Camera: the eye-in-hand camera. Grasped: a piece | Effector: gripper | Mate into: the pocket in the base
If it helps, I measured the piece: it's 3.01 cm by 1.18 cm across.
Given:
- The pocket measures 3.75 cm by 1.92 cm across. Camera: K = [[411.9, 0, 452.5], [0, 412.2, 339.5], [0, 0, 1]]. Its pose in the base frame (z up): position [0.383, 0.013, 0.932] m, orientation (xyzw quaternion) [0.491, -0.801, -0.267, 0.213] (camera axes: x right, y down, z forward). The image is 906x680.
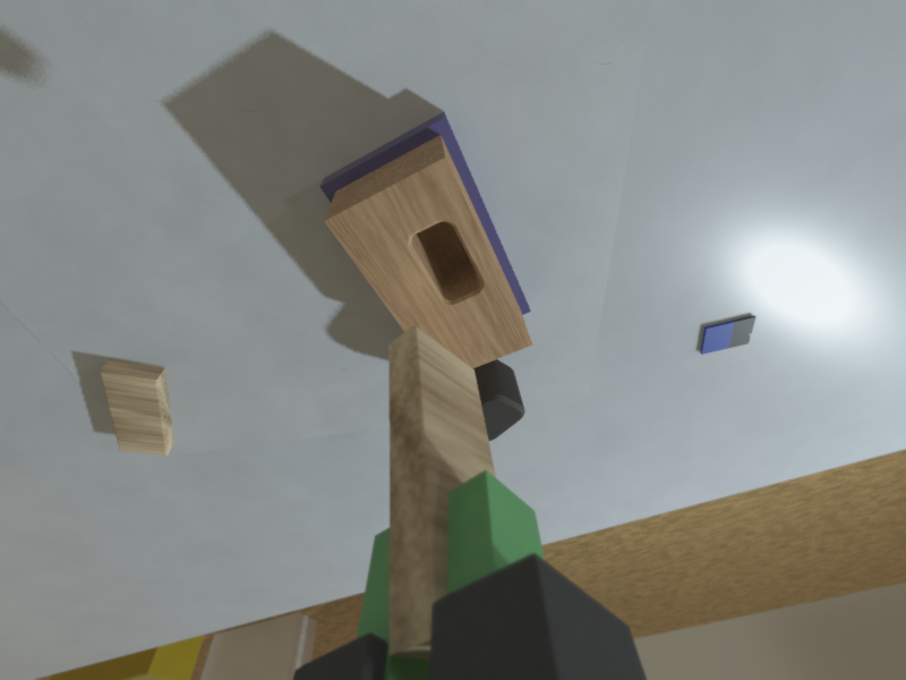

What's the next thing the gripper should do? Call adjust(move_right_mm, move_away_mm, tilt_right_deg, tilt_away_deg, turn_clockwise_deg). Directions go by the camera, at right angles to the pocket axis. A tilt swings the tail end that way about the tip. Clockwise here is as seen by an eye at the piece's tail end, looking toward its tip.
adjust(8.7, -1.2, -2, -3, 15)

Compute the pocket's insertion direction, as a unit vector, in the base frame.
[0.00, 0.00, -1.00]

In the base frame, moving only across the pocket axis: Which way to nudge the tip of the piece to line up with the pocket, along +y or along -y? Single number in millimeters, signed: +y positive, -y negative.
-8.6

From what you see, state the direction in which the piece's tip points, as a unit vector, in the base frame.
[0.06, 0.01, -1.00]

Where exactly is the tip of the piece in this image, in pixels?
[433, 358]

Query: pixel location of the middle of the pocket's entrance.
[447, 265]

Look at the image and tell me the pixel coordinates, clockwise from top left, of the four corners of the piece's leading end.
[387, 345], [414, 324], [475, 370], [449, 387]

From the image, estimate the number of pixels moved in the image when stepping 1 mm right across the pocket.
2.3

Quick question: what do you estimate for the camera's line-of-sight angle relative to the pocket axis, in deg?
30°

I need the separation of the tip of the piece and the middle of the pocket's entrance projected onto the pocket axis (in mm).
57.8 mm

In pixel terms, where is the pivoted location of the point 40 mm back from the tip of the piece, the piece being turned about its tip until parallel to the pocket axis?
[440, 463]

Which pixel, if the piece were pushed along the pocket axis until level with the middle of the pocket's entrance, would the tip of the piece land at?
[427, 269]
